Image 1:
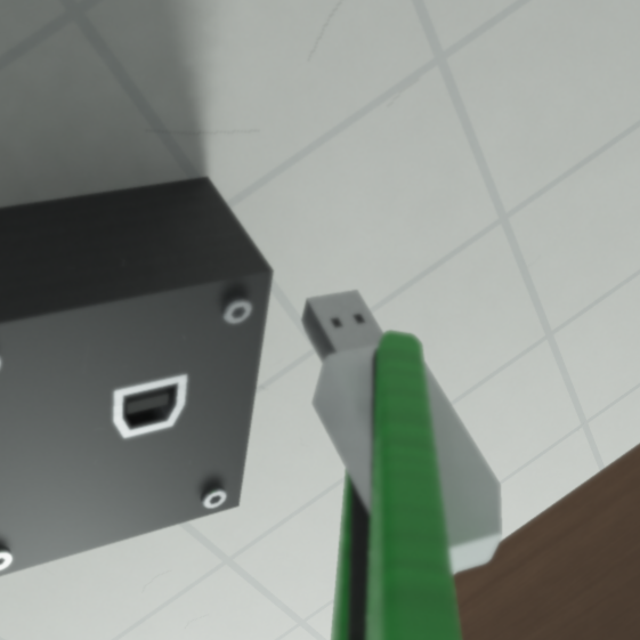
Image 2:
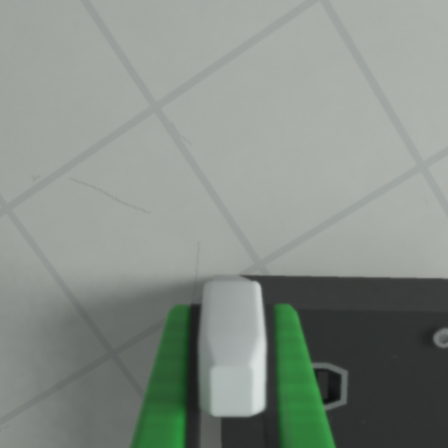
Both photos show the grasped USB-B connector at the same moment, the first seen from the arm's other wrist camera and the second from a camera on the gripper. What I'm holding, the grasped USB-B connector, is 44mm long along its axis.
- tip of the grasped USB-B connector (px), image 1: x=326, y=310
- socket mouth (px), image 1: x=149, y=407
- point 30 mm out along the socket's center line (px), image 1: x=230, y=558
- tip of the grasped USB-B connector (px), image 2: x=232, y=292
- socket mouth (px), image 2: x=322, y=386
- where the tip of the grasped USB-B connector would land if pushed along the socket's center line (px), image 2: x=234, y=282
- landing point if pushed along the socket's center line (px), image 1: x=305, y=281

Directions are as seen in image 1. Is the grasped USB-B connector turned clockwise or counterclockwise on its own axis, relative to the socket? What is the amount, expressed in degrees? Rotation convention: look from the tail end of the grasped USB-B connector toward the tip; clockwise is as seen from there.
1 deg clockwise

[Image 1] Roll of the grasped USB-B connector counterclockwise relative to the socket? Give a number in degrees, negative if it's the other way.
-1

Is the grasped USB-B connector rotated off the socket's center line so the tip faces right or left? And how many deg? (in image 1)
4 deg right

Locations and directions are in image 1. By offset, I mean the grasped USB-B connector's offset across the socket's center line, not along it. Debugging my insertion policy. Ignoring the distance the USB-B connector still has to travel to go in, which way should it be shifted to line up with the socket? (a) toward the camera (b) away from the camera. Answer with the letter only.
b

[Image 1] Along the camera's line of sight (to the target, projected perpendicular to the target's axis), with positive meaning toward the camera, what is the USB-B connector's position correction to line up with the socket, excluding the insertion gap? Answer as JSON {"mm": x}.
{"mm": -6.1}

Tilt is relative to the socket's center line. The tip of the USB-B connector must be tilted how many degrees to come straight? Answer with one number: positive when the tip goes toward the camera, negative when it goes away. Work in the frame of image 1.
-3°

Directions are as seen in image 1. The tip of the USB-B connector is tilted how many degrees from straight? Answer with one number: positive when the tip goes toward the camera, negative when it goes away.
+3°

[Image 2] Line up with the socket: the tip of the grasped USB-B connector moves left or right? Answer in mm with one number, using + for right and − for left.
+20.4

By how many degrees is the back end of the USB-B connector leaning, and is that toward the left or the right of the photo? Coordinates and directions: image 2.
5°, toward the right.

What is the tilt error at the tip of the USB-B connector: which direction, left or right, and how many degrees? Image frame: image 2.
Left, 5°
